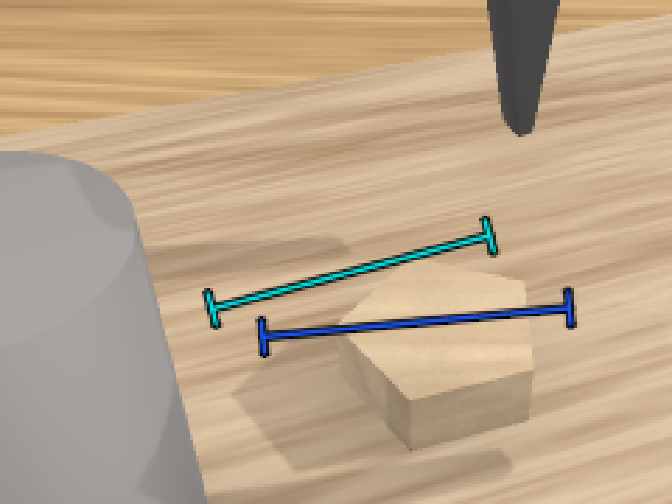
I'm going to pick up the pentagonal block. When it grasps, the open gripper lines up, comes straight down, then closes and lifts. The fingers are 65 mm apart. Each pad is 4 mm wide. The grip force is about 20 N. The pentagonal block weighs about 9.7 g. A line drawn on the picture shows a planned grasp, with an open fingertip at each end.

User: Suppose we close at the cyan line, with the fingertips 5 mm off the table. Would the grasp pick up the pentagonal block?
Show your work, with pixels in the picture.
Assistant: Open fingertips: (211, 308) and (489, 235)
Way in: clear.
Between the pads: nothing. They close 9 mm to the side of it.
Answer: No.
